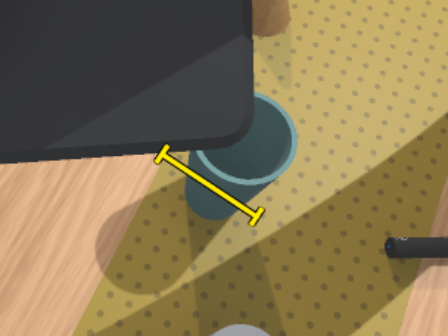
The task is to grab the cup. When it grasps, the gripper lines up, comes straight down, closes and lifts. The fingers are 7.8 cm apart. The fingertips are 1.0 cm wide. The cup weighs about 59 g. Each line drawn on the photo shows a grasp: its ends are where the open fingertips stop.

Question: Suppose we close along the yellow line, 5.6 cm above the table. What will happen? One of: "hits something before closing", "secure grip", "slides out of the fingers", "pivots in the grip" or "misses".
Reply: secure grip
